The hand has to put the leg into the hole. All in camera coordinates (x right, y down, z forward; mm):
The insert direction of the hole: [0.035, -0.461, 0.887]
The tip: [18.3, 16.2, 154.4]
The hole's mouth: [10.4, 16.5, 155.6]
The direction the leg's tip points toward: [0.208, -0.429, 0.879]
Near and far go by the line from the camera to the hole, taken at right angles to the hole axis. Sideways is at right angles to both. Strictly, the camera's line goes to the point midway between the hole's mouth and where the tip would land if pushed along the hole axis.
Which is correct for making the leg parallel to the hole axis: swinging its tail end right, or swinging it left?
Right
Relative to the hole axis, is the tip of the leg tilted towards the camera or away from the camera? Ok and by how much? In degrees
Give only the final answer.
3° away
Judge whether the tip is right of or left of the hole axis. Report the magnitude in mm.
8.0 mm right
